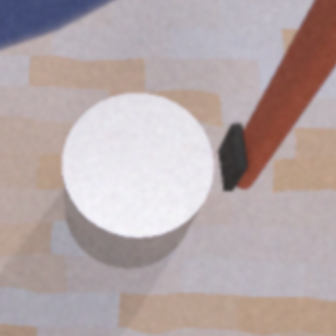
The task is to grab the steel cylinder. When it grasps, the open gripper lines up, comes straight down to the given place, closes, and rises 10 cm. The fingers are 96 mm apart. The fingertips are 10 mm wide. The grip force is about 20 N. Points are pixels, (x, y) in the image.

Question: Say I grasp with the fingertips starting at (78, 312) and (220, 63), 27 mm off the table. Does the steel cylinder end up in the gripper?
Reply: Yes.
